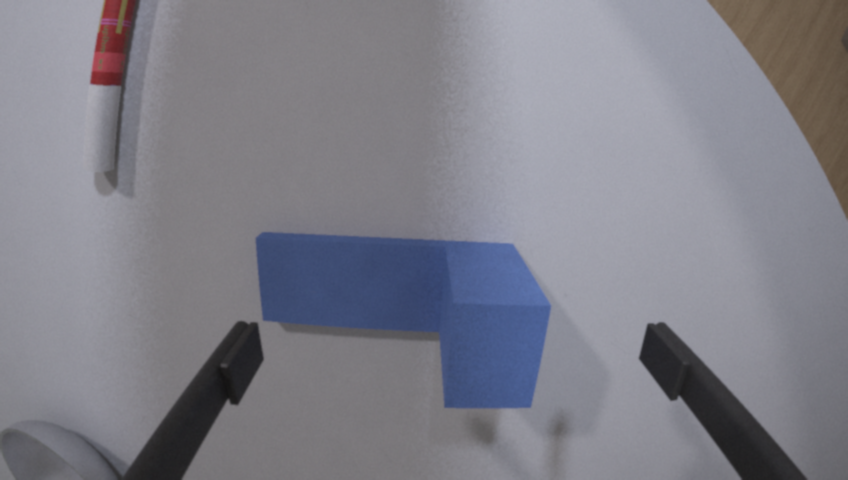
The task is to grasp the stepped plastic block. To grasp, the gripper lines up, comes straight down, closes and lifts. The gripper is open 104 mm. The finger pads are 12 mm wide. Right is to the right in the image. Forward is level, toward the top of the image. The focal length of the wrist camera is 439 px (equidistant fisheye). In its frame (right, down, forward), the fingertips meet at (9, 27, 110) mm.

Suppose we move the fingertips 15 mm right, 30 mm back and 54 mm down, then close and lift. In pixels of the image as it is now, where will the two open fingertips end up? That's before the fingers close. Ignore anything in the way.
(353, 339) and (604, 337)

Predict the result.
It's held firmly, and lifts cleanly.

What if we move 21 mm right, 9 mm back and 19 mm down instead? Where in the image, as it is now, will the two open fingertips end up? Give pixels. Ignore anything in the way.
(351, 336) and (665, 330)

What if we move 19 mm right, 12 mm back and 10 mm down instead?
(341, 360) and (671, 352)

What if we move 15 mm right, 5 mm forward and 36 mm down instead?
(338, 274) and (637, 275)

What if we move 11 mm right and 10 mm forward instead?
(294, 310) and (680, 308)

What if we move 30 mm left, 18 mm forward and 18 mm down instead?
(186, 253) and (532, 259)

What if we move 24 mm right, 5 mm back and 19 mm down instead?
(360, 327) and (676, 321)

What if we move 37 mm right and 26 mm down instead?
(403, 301) and (697, 297)

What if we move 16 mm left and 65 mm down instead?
(277, 258) and (535, 262)
